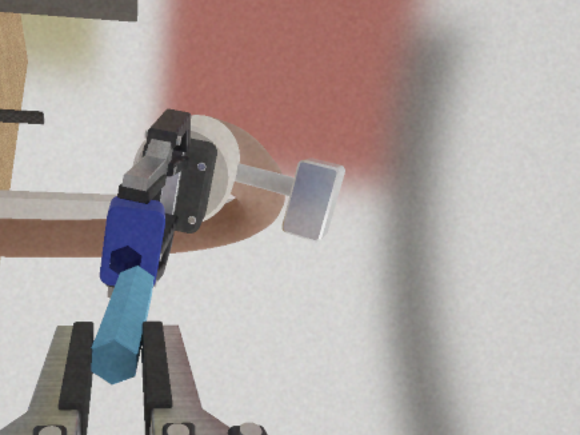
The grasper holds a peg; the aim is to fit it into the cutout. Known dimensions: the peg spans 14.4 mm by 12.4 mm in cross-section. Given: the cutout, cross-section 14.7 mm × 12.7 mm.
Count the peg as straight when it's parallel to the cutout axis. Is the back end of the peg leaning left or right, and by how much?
Left, 5°

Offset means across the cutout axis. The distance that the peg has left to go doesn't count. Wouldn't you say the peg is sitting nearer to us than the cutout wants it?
Yes

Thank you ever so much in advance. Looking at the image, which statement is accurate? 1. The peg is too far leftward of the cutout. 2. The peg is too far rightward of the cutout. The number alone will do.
2

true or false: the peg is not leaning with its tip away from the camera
false
